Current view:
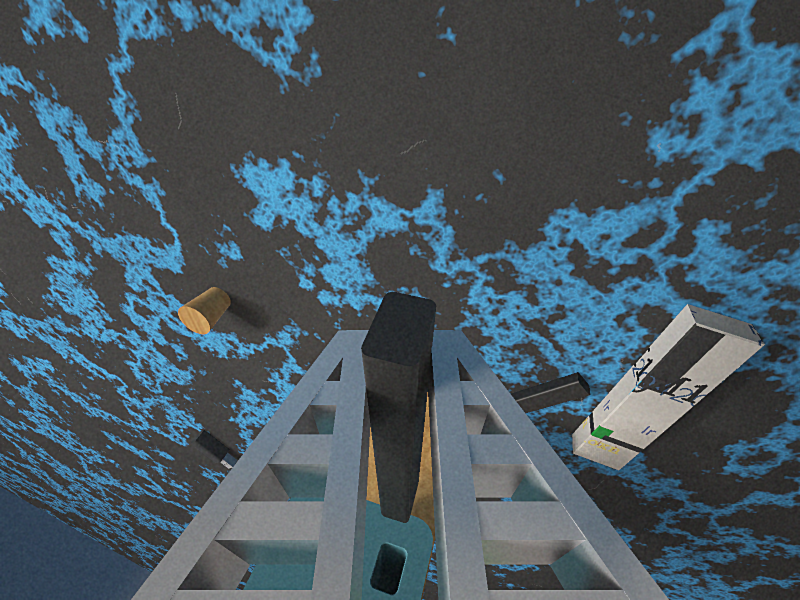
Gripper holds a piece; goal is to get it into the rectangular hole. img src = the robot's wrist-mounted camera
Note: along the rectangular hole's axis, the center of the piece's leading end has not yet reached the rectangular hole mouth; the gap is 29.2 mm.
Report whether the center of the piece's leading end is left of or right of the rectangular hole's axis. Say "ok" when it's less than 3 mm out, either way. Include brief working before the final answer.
Tip at (400, 496), rectangular hole at (389, 567)
Gap along the axis ≈ 29.2 mm
Pushed straight in, it lands at (395, 544)
Its miss has a component of 4.0 px right
Scale that way ≈ 3.66 px/mm
Offset = 4.0 / 3.66 = 1.1 mm
So: ok

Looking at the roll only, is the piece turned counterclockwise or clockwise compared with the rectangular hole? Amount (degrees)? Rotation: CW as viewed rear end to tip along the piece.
counterclockwise, 1 degree

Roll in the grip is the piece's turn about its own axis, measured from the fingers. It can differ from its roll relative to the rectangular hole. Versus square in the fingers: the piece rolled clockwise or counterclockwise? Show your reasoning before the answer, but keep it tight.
Across its tip, its midline runs from (386, 491) to (414, 500)
Square in the fingers, that would run from (385, 496) to (414, 496)
So it's rolled about 17° clockwise
So: clockwise

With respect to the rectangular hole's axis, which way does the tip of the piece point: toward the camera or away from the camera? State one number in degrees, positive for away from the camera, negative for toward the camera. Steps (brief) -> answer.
If it were straight, the piece would be seen about 25° from end-on
It's seen about 17° from end-on
Its rear end leans 25 - 17 = 8° toward the camera, so its tip points away from the camera
So: 8

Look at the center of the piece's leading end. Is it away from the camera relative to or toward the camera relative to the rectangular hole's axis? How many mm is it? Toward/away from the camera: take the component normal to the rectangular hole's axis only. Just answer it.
away, 5.7 mm

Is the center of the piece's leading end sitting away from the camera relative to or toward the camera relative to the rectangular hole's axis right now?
away

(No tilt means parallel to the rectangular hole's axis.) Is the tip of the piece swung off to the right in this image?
Yes.
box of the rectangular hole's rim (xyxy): [369, 541, 407, 596]
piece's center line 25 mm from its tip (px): (400, 452)
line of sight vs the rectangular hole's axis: 17 degrees
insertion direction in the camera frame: [-0.05, 0.78, 0.63]
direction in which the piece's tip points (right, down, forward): [0.00, 0.69, 0.73]
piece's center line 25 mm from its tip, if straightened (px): (406, 435)
